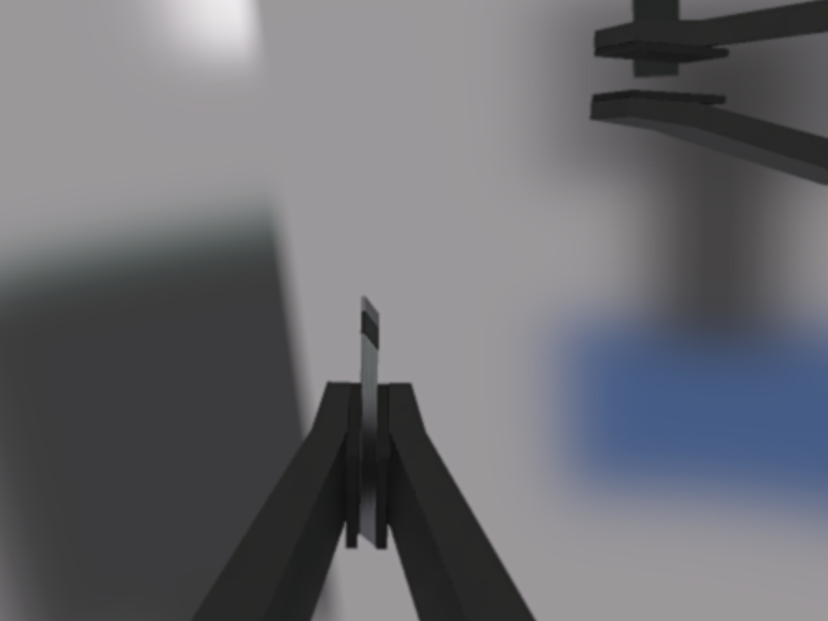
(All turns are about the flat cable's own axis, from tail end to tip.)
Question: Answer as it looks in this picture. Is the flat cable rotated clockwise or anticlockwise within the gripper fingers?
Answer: anticlockwise

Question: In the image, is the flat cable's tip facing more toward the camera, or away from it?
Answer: away

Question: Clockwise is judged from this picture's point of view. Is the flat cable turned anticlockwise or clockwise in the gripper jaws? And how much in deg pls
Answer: anticlockwise, 24.0°
